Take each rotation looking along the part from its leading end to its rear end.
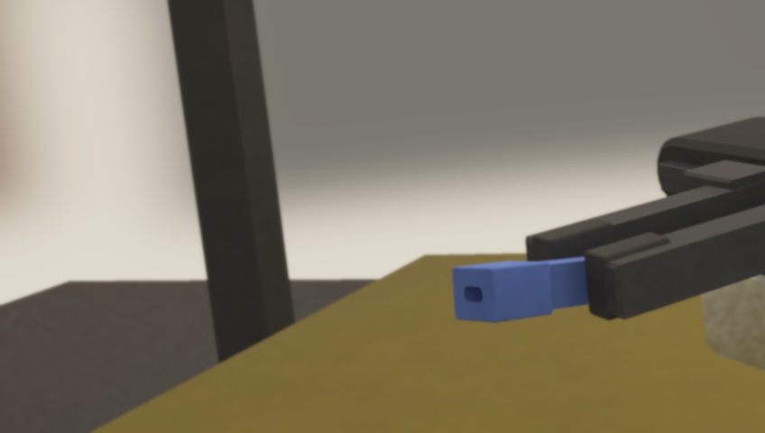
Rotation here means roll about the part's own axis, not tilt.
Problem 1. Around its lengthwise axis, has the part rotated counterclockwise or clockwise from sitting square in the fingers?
counterclockwise
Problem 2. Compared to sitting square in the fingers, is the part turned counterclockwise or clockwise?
counterclockwise
